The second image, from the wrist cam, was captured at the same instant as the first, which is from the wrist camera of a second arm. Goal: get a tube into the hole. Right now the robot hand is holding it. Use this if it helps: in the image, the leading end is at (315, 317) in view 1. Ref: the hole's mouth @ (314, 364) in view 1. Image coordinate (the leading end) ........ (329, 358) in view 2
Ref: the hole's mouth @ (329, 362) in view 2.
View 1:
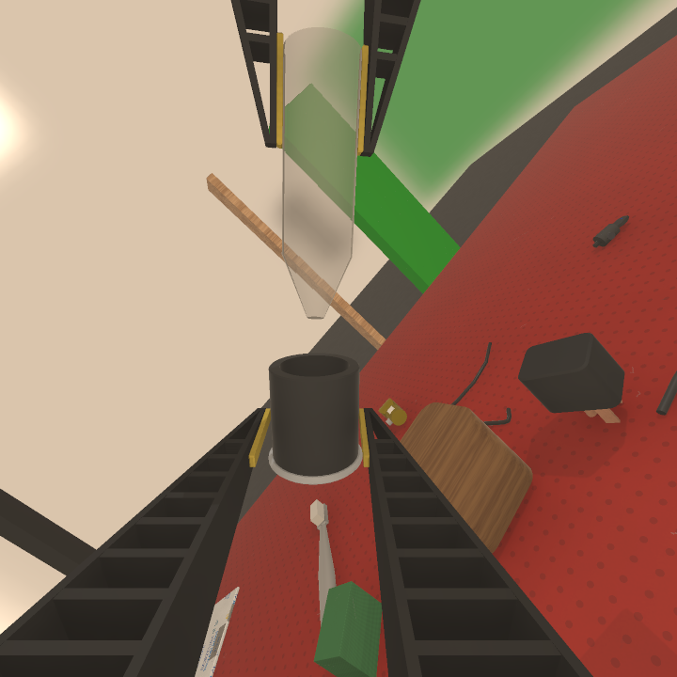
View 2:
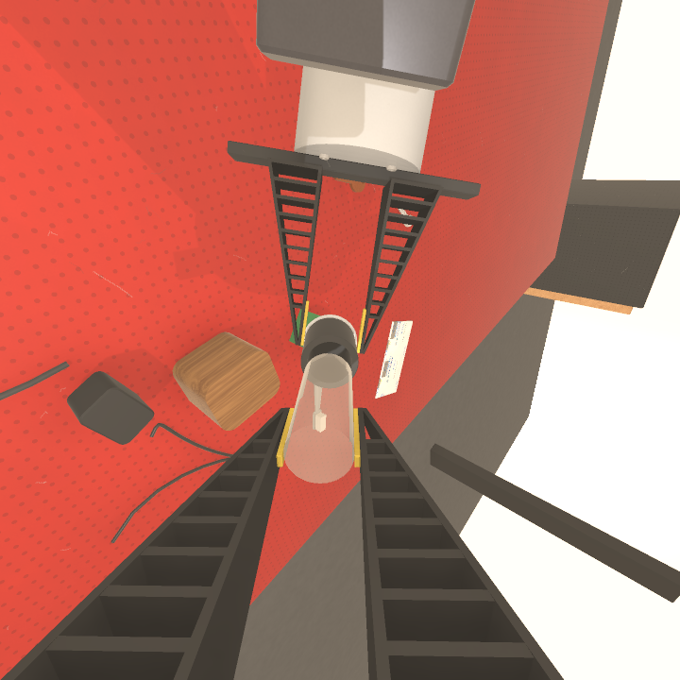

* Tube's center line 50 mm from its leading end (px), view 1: (320, 139)
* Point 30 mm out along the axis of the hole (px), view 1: (313, 277)
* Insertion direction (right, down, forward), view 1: [0.00, 0.97, 0.23]
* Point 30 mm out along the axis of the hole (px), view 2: (329, 389)
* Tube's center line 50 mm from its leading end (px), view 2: (323, 415)
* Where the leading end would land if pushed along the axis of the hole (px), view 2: (330, 344)
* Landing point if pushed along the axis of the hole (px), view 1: (316, 374)
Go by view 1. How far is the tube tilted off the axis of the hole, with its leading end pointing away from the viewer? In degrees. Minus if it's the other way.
0
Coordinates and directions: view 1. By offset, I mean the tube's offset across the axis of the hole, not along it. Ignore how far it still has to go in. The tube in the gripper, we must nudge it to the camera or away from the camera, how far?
Away from the camera, 10.4 mm.
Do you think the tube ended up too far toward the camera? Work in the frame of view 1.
Yes
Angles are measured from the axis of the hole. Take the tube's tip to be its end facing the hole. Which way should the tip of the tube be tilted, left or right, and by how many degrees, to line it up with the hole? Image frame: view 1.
Right, 2 degrees
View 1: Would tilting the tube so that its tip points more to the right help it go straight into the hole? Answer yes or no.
yes
